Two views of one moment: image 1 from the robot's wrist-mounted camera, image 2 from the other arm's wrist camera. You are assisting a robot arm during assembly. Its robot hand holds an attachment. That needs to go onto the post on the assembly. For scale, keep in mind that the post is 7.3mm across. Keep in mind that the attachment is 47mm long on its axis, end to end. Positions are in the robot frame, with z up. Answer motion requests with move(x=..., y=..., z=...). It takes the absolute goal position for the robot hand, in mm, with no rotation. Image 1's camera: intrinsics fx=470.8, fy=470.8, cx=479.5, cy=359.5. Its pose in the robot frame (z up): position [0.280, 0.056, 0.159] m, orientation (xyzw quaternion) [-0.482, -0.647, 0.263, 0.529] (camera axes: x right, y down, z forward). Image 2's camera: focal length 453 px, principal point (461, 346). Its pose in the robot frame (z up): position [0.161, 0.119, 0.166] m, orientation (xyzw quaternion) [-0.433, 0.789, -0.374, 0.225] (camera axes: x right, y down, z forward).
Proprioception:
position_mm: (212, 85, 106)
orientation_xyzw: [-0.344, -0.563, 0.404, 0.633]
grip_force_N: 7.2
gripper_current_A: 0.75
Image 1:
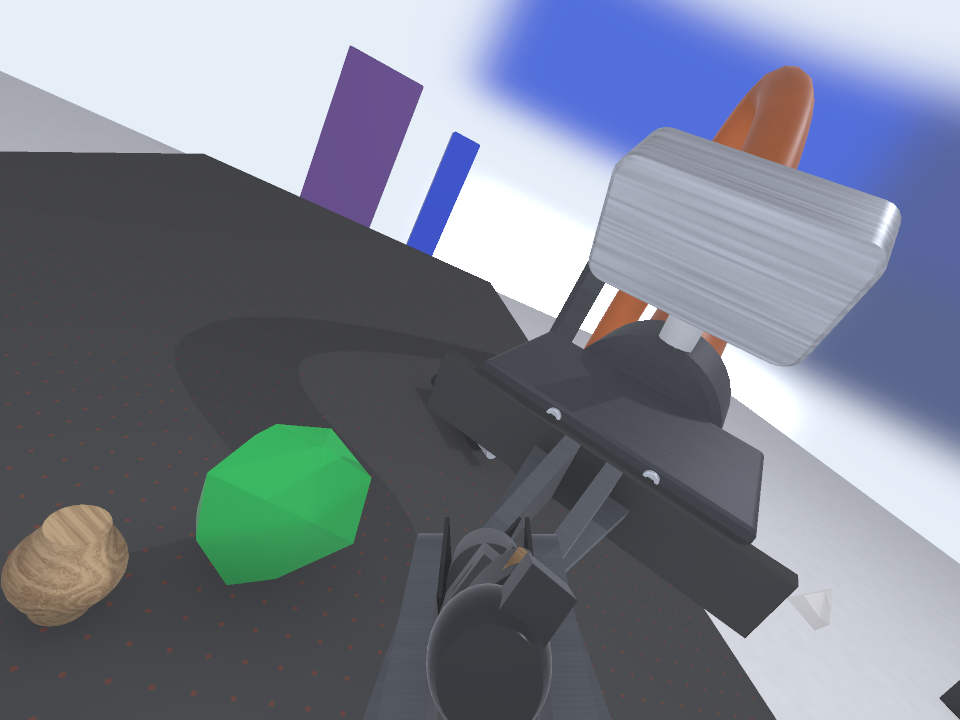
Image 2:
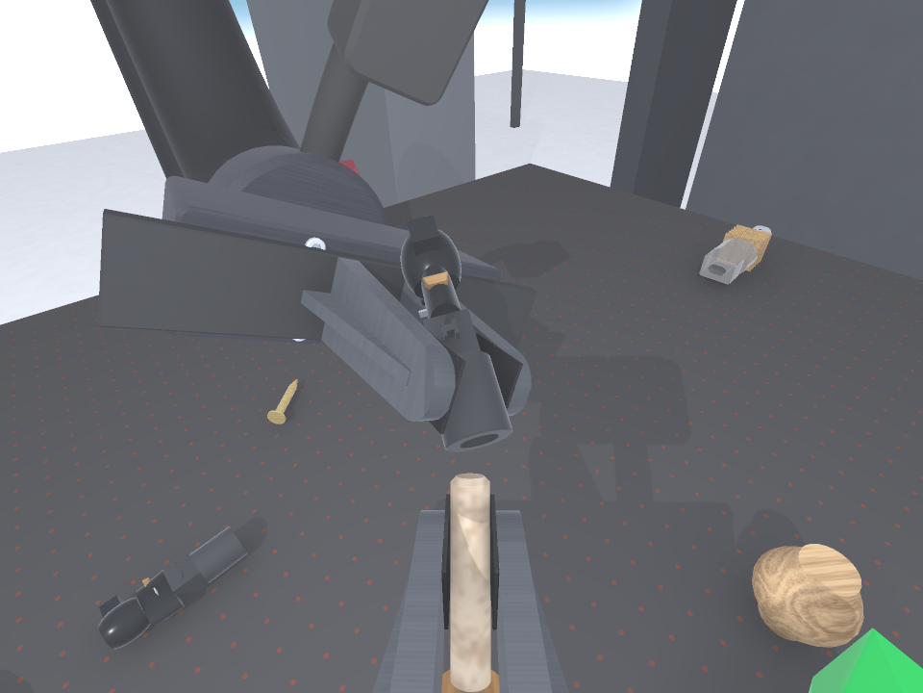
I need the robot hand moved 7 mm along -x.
move(x=205, y=85, z=106)
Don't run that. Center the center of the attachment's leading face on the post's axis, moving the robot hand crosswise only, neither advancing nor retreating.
move(x=213, y=87, z=106)
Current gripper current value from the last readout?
0.75 A
